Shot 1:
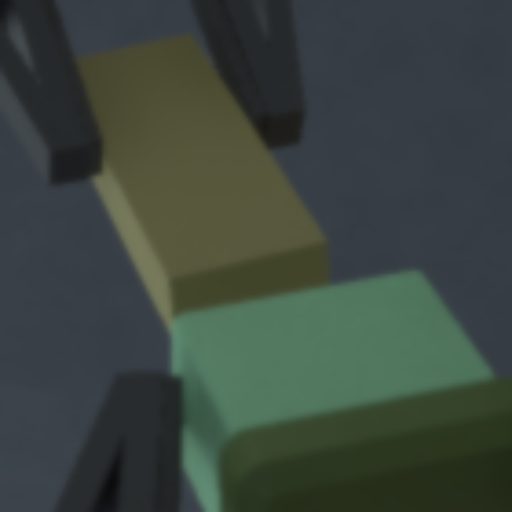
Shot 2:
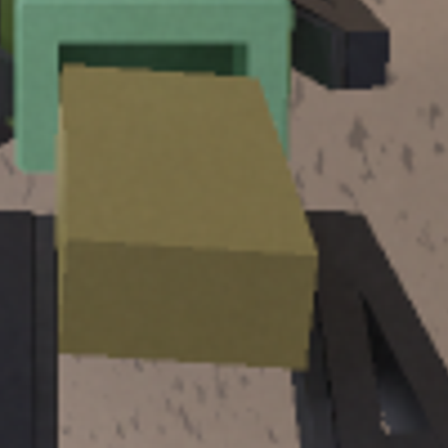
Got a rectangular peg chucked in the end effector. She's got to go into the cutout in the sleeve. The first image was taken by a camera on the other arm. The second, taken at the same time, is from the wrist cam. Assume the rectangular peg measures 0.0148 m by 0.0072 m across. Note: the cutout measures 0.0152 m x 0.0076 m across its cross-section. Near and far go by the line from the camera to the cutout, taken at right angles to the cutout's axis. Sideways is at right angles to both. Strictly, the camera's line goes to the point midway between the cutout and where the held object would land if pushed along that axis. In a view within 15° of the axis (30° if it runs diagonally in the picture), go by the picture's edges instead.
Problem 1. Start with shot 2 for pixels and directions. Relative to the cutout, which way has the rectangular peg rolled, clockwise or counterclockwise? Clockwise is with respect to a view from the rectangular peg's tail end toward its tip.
clockwise
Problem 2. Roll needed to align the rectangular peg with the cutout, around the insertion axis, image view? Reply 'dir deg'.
ccw 4
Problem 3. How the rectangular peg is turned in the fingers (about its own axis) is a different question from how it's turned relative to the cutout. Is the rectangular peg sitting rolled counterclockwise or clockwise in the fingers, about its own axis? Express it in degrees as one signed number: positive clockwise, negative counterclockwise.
4
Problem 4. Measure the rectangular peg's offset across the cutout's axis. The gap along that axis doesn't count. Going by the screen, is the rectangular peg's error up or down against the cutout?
The error is up on the screen.
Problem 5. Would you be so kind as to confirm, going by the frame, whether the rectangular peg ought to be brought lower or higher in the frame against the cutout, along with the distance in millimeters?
Lower, 0.7 mm
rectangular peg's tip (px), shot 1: x=251, y=293
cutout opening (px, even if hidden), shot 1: x=296, y=360
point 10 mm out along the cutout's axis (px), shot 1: x=259, y=296
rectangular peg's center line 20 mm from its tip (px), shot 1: x=187, y=182
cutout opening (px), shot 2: x=153, y=87
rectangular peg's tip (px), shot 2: x=156, y=117
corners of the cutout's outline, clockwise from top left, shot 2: x=58, y=41, x=249, y=41, x=246, y=133, x=58, y=133
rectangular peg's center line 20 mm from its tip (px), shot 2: x=169, y=194
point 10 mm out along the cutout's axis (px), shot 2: x=158, y=120
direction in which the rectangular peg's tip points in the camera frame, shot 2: [-0.02, -0.34, 0.94]
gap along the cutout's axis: 11.8 mm
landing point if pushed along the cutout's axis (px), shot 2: x=150, y=79
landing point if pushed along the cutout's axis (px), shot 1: x=294, y=367
